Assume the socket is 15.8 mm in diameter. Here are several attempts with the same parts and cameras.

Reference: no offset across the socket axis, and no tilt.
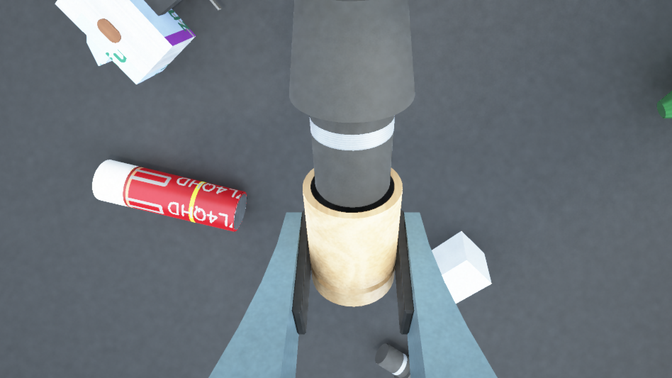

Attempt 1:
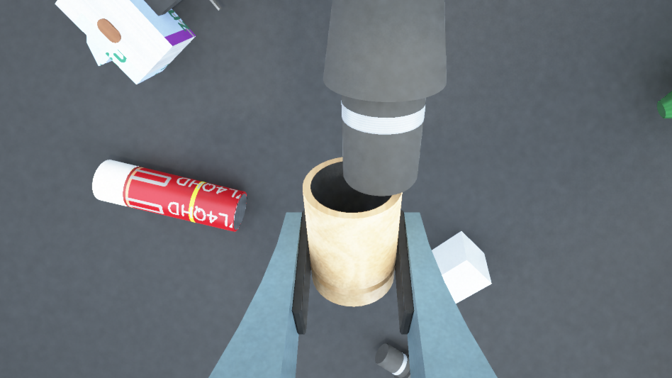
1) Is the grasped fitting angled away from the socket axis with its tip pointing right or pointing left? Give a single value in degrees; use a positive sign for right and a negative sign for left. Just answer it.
0
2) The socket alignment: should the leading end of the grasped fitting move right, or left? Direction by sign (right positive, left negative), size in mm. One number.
-5.1
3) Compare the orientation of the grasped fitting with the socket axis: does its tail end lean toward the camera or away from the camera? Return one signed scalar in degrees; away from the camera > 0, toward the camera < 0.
+5
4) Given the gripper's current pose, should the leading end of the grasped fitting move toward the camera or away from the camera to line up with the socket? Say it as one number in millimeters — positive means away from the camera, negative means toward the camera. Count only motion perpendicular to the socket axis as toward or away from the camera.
-1.4
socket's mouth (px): [352, 184]
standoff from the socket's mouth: 1.1 mm

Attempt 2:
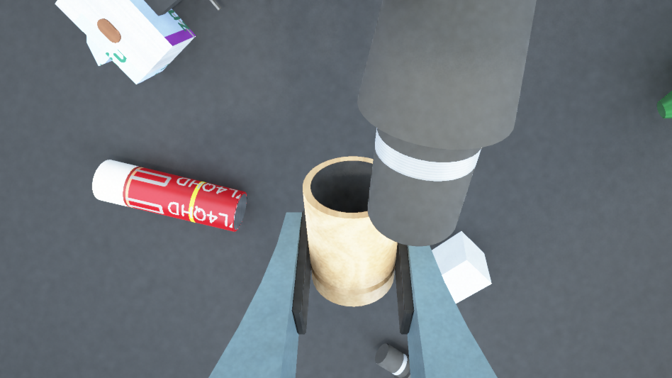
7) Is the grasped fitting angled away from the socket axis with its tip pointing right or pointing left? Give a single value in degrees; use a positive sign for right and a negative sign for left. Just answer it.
-4
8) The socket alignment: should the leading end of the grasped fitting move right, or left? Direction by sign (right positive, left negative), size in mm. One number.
-10.2
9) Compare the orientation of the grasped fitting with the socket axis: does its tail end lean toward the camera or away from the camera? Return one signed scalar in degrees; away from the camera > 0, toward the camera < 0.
+1
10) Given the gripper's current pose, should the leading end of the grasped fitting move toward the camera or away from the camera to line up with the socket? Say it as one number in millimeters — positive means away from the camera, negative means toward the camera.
+12.6
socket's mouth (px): [352, 184]
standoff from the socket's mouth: 4.4 mm

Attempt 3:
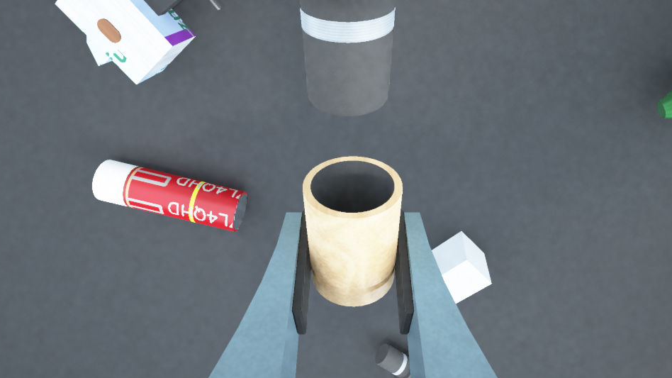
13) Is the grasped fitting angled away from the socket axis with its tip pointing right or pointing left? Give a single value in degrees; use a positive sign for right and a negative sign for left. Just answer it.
0
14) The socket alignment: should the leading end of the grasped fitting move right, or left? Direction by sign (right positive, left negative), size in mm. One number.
+0.6
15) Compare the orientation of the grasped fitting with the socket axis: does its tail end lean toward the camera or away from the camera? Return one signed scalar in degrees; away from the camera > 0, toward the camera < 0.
-3
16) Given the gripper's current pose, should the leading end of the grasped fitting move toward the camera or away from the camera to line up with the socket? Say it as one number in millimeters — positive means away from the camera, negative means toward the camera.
-5.0
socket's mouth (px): [352, 184]
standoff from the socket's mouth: 15.5 mm

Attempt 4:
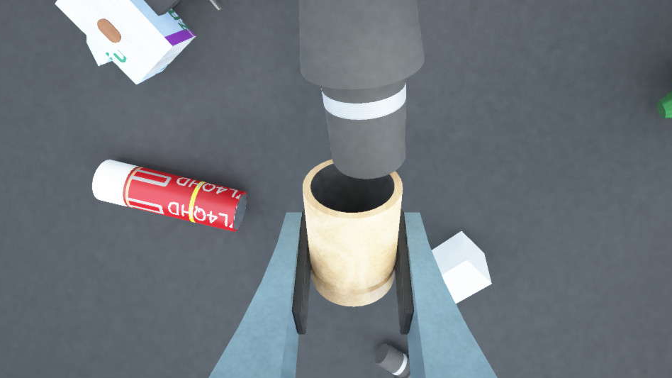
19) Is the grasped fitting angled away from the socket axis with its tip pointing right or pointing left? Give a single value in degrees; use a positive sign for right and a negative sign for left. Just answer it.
+5
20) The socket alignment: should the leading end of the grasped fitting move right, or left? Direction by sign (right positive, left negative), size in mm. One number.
-3.1
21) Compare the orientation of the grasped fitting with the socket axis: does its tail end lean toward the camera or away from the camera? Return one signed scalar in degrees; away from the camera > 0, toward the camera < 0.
0
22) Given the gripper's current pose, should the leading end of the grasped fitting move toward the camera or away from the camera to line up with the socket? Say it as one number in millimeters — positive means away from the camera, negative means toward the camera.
-3.9
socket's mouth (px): [352, 184]
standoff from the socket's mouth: 3.5 mm
